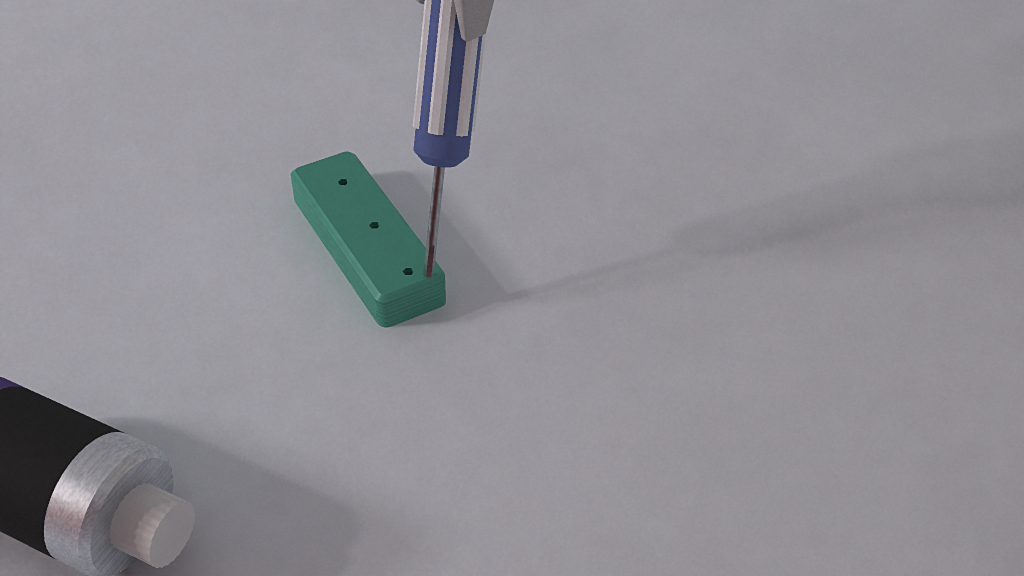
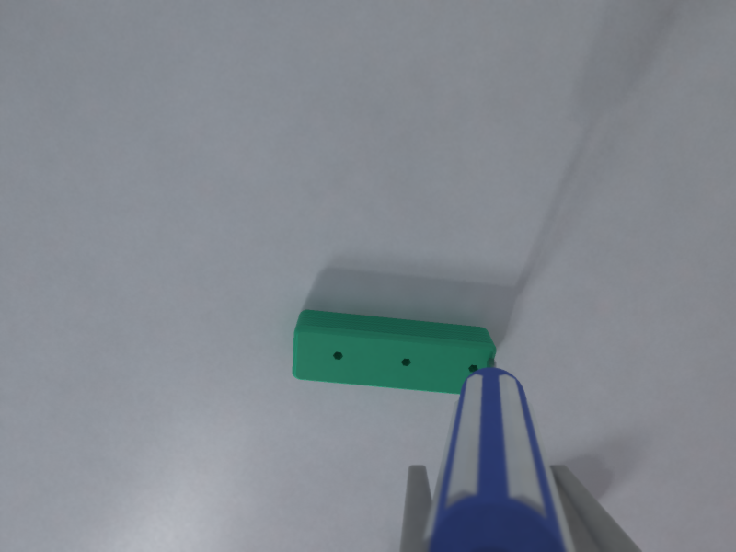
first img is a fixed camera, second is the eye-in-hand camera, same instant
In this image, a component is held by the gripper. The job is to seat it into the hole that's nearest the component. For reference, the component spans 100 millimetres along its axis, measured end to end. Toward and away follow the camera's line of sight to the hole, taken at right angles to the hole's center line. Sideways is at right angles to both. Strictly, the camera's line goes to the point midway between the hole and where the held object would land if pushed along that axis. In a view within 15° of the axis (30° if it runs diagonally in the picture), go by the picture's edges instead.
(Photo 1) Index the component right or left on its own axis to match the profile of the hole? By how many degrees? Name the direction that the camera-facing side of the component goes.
Can't tell exactly from this view: probably between 12° left and 17° right. A closer look or another angle would help.

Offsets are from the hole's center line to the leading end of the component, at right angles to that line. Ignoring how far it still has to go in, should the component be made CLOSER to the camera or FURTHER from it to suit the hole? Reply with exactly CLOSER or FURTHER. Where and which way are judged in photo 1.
FURTHER

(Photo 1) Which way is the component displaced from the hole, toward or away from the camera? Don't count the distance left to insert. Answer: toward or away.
toward

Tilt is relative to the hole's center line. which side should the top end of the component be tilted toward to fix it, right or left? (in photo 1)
left

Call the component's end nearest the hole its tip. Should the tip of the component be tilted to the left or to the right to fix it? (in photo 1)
The tip should be tilted to the right.

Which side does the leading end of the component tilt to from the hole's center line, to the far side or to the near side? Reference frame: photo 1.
Near side

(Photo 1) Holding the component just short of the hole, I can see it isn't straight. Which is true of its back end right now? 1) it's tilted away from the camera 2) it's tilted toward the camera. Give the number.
1

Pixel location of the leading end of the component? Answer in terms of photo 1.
(428, 275)

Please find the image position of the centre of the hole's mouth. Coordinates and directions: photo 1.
(408, 271)

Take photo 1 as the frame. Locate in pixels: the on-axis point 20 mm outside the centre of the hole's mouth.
(404, 221)

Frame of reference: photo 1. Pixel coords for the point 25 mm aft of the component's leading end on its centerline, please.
(436, 194)

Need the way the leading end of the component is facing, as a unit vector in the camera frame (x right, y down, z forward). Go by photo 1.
[-0.12, 0.94, 0.32]

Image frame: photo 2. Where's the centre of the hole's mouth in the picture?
(473, 368)

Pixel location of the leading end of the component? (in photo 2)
(491, 361)

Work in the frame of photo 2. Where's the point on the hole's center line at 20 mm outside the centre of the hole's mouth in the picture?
(488, 409)

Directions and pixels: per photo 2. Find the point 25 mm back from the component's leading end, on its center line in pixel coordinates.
(492, 383)

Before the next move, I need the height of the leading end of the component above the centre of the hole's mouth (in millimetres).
0.7

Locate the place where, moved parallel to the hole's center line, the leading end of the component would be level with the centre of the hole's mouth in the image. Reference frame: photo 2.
(490, 360)

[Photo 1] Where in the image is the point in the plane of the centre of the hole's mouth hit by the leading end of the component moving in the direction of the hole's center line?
(428, 277)
